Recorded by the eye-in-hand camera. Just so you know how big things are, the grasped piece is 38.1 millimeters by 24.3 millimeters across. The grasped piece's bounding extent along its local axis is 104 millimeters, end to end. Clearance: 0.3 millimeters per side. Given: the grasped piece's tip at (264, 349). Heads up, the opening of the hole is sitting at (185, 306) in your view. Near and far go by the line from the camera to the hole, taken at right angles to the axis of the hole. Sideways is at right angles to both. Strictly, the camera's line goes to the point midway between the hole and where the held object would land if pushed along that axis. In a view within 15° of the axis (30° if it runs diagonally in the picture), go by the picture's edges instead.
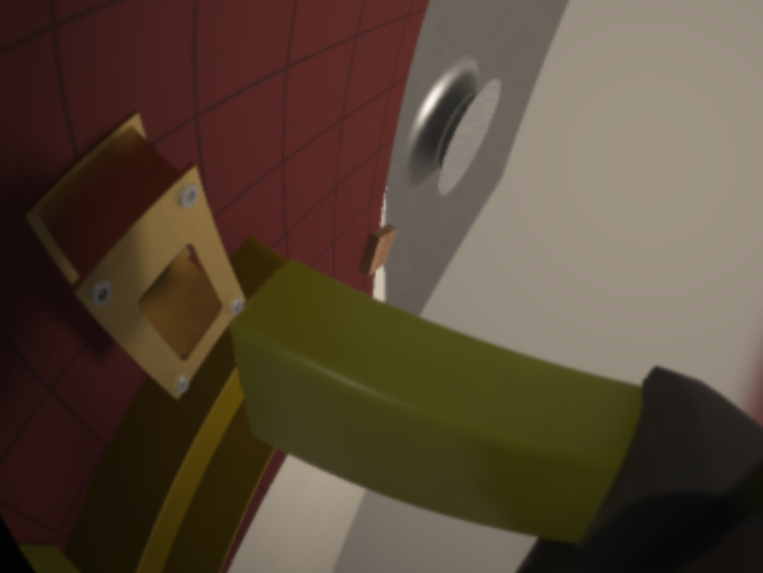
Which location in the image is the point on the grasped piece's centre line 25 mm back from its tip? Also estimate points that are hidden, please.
(366, 399)
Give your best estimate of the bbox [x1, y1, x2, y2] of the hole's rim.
[135, 239, 224, 363]
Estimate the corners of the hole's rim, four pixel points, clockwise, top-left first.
(190, 239), (224, 308), (184, 363), (135, 304)
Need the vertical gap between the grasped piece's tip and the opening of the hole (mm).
43.4
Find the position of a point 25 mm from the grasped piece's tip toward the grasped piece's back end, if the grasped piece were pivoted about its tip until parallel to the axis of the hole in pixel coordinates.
(361, 412)
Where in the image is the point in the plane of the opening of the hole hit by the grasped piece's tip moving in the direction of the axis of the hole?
(145, 246)
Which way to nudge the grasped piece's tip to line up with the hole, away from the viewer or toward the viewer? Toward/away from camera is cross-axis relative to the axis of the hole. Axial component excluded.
away
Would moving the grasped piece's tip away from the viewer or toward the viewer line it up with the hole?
away
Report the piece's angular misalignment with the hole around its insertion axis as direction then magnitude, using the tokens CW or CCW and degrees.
CW 20
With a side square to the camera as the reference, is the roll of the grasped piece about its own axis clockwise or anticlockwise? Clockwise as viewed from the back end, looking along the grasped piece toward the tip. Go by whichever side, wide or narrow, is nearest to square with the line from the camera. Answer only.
clockwise
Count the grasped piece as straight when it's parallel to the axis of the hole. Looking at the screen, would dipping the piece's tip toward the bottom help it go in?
No
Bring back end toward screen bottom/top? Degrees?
Toward screen bottom, 7°
